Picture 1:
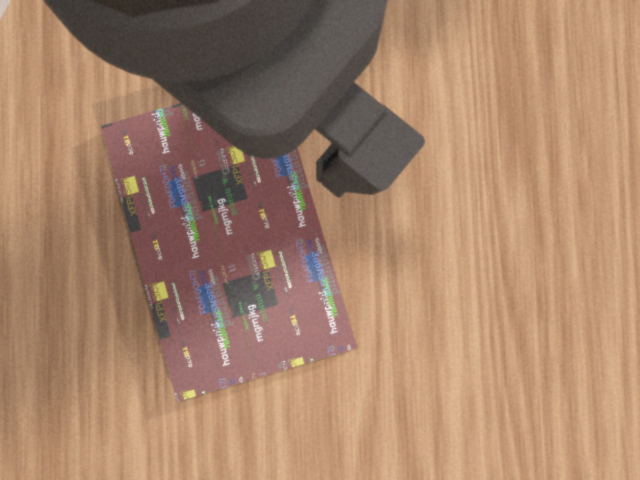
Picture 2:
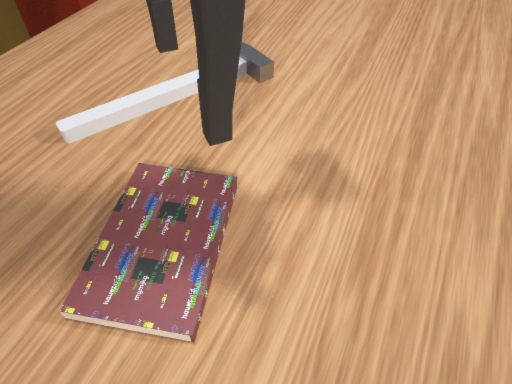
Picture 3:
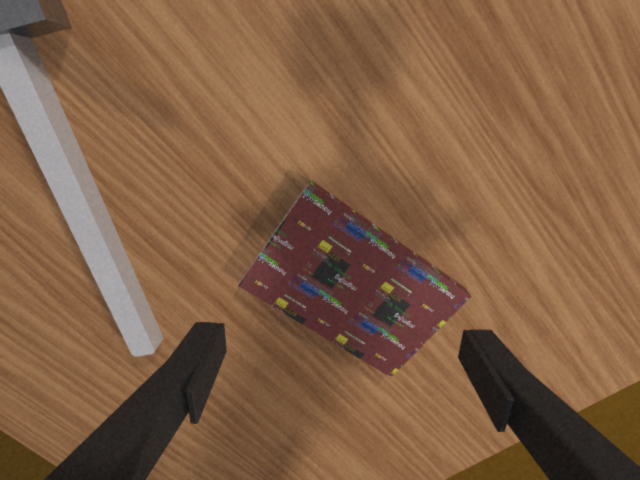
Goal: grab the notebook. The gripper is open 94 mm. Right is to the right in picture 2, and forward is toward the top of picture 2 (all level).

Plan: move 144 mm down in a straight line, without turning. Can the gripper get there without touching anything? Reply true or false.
false
